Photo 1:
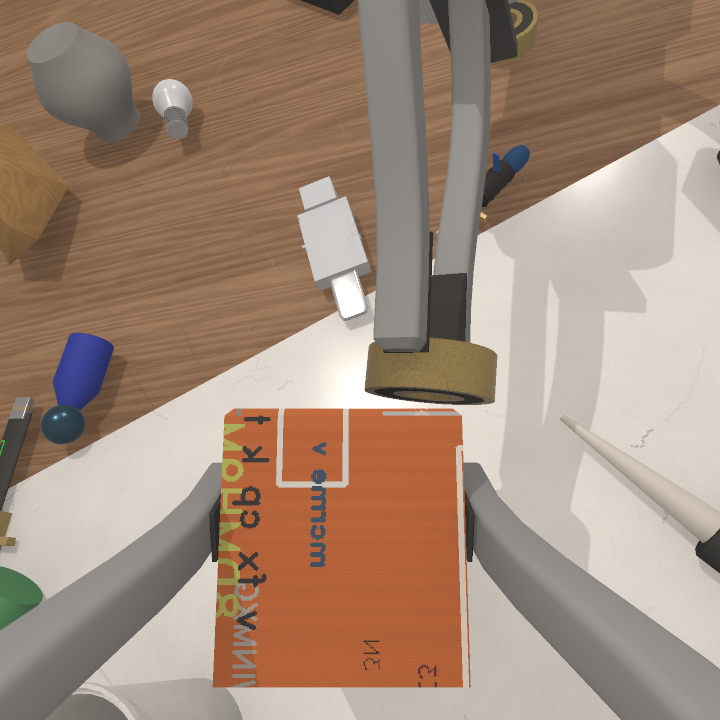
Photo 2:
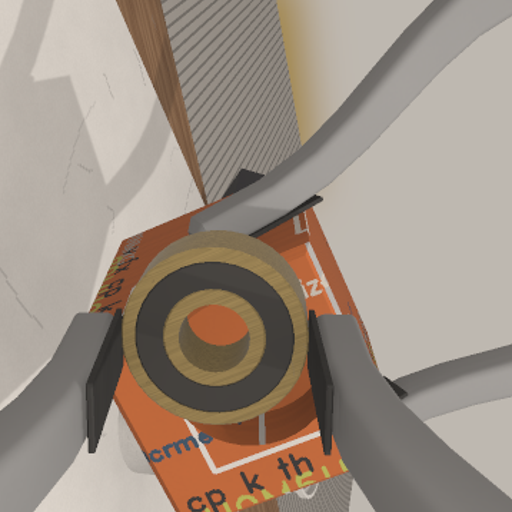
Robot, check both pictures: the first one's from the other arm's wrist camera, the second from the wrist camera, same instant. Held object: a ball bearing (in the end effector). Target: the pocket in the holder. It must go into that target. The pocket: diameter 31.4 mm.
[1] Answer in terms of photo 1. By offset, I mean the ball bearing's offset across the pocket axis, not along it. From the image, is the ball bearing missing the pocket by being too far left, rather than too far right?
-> No
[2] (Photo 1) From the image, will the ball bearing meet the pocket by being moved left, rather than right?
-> Yes
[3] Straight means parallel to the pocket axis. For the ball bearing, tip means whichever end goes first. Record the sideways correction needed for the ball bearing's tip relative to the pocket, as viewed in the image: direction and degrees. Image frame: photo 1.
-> Right, 6°
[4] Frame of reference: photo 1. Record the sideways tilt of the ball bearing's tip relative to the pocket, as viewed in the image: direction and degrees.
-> Left, 6°
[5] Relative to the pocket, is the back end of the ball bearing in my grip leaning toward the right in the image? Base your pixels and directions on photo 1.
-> Yes
